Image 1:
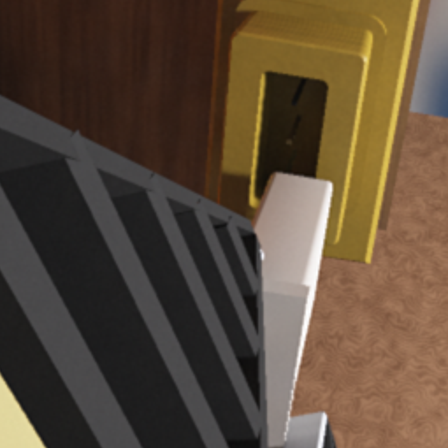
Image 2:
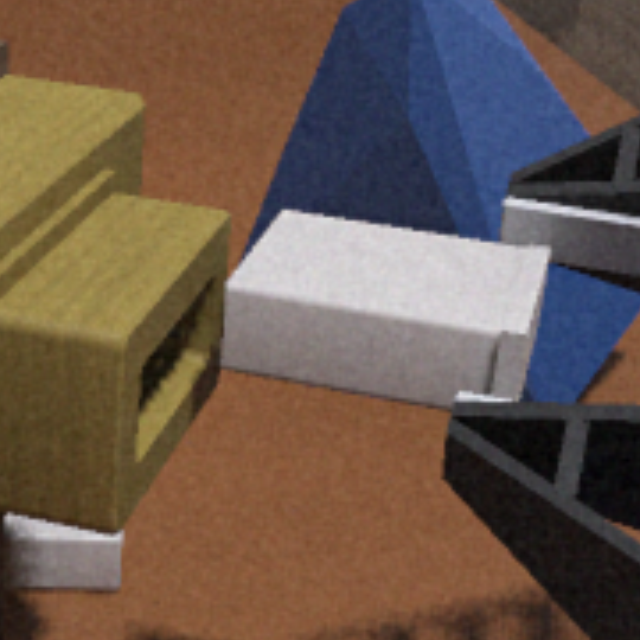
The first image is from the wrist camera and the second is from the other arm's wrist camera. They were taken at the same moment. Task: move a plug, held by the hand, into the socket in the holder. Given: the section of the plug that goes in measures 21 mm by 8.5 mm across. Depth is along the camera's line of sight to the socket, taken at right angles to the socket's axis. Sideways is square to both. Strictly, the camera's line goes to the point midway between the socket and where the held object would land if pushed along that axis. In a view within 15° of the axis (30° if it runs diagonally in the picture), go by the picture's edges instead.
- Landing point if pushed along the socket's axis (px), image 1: [296, 228]
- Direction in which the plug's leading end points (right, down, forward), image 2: [-0.95, -0.18, 0.24]
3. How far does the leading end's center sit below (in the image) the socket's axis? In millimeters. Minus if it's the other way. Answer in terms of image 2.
-8.0
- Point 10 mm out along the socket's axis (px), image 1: [273, 182]
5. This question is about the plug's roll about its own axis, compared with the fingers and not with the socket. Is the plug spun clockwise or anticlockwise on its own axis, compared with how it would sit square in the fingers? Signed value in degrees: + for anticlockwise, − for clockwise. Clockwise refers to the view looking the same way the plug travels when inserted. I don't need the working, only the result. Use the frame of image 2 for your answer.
-24.4
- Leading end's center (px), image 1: [293, 239]
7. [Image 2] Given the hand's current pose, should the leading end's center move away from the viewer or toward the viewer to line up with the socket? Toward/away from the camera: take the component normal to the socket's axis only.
Toward
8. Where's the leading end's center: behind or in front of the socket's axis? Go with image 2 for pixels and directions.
Behind
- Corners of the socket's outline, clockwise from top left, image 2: [216, 271], [209, 361], [136, 466], [141, 367]
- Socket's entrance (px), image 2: [178, 364]
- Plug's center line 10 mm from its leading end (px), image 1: [280, 283]
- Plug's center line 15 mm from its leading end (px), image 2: [413, 313]
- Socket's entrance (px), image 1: [287, 146]
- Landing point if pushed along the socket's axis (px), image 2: [221, 280]
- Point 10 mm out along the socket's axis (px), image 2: [291, 385]
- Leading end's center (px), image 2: [251, 285]
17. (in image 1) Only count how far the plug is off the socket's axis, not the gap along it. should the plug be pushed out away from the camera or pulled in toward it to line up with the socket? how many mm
pulled in toward the camera, 12.4 mm
